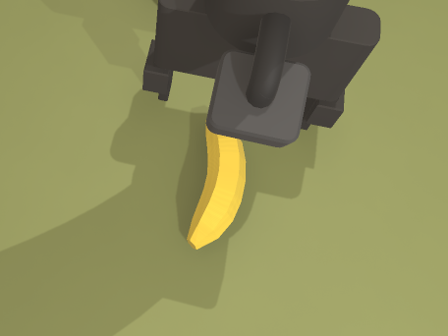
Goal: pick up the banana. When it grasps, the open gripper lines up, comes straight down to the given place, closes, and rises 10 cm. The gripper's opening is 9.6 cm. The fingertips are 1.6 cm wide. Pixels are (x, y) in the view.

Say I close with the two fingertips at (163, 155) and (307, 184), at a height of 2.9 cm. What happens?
The fingers miss it, and close on air.
